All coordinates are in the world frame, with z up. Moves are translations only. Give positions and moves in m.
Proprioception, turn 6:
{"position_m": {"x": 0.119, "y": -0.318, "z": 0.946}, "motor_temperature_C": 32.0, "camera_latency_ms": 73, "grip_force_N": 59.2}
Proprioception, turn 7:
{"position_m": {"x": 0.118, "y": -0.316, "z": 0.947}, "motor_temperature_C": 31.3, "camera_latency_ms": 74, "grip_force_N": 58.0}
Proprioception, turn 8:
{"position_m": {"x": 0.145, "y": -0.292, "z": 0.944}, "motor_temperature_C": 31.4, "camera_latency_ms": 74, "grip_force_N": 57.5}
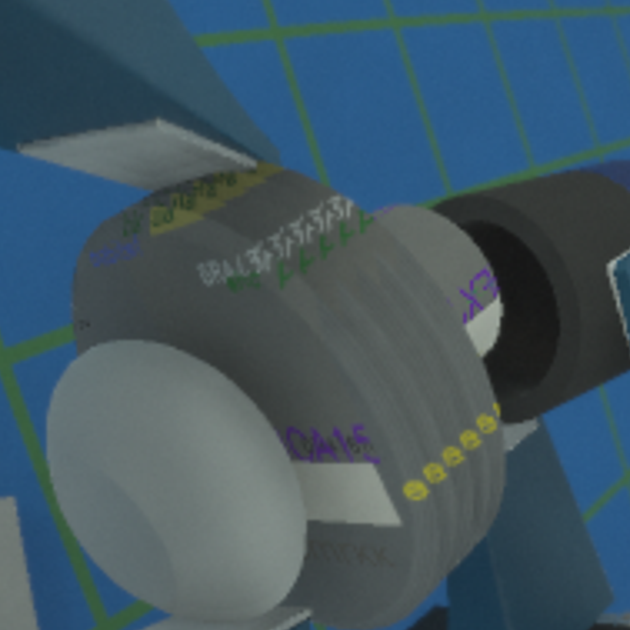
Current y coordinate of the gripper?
-0.292
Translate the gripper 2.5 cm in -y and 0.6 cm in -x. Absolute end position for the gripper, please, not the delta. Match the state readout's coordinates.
{"x": 0.139, "y": -0.317, "z": 0.944}
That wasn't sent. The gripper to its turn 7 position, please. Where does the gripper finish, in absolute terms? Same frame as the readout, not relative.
{"x": 0.118, "y": -0.316, "z": 0.947}
